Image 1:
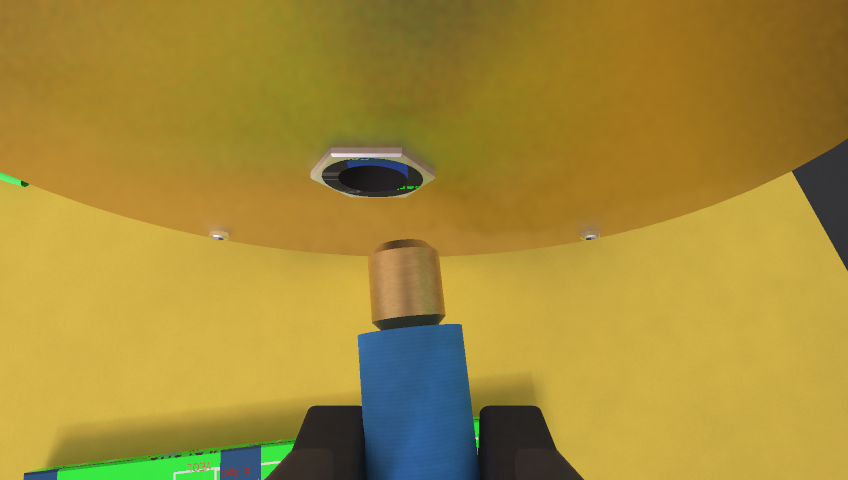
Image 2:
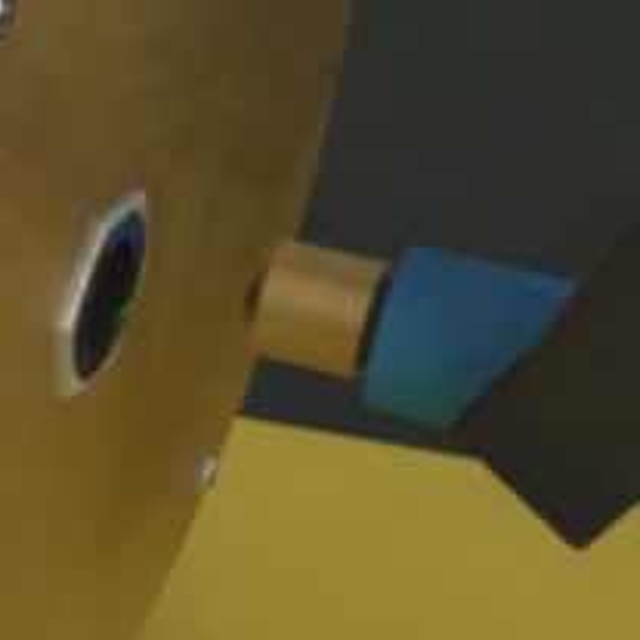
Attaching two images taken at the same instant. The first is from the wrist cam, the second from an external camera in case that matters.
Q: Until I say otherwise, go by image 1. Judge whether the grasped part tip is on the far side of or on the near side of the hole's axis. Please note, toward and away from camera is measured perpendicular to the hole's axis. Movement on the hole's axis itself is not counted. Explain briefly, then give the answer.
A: Image 1: leading end at (402, 245), hole at (373, 179)
Image 2: leading end at (252, 291), hole at (109, 296)
Let g be the gap along the axis, d the offset away from image 1's camera, and s the offset to the right in image 1
s ≈ 5.3 mm
In image 1 it looks 10.8 mm out along the axis: 0.93 g + 0.38 d - 0.01 s = 10.8
In image 2 it looks -4.5 mm across the axis (down is positive): 0.95 d - 0.31 s = -4.5
Solving: g = 12.9 mm, d = -3.0 mm
=> Near side

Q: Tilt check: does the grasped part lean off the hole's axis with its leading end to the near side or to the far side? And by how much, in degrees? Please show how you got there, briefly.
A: If it were straight, the grasped part would be seen about 76° from end-on
It's seen about 76° from end-on
Its back end leans 76 - 76 = 0°
=> 0°

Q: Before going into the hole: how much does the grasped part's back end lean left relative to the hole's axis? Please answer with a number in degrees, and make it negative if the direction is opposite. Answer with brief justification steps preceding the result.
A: Leading end at (402, 245)
30 mm back along its center line: (420, 438)
If it were straight, that would be at (399, 439)
The difference has a component of 20.3 px right
At about 6.64 px/mm, that's 20.3 / 6.64 = 3.1 mm
Its back end leans asin(3.1 / 30) = 6° that way, so its leading end points left
=> -6
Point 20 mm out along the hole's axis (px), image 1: (369, 289)
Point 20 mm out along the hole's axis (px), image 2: (295, 351)
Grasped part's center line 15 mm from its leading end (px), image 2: (398, 328)
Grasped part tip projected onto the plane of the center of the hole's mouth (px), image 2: (133, 257)
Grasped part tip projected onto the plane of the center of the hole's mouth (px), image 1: (403, 173)

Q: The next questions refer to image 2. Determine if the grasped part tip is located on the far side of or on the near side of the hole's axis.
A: Far side

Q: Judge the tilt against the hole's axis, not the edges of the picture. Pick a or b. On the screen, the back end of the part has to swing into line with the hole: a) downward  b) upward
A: a

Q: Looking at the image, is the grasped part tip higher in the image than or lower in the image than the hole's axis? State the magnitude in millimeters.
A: 4.5 mm higher

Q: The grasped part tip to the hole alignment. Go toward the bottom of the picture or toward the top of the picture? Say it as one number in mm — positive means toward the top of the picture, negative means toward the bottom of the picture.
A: -4.5
